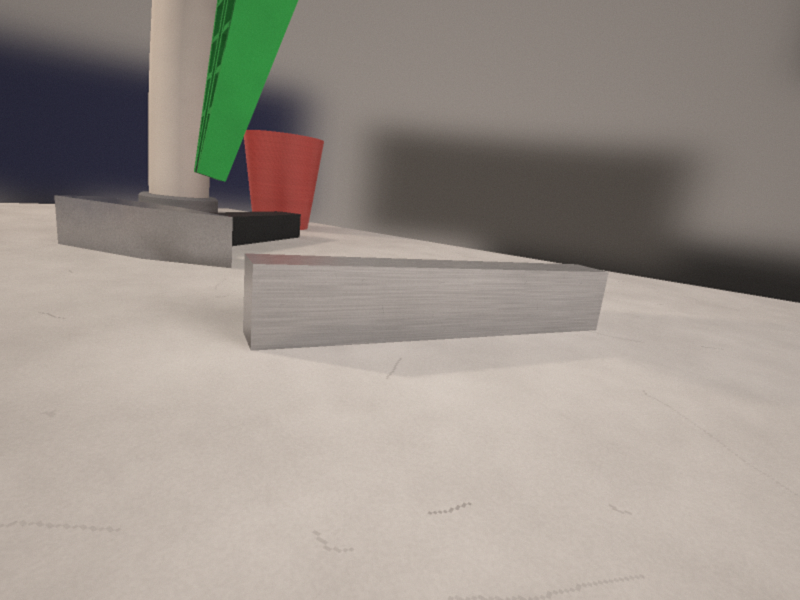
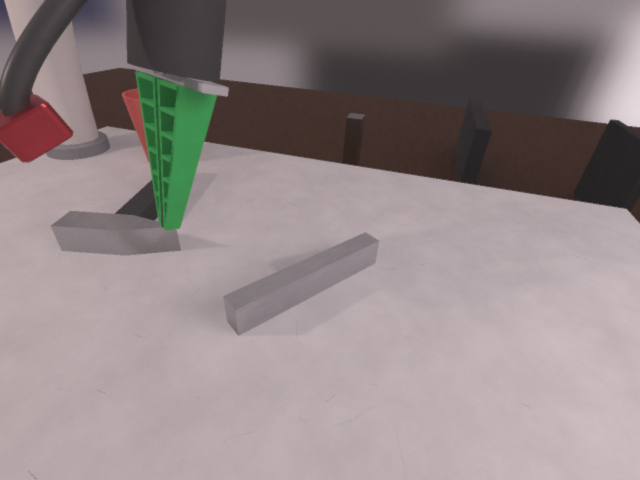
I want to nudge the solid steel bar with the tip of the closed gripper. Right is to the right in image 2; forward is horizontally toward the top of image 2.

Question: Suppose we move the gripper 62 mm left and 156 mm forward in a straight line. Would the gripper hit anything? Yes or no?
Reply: No
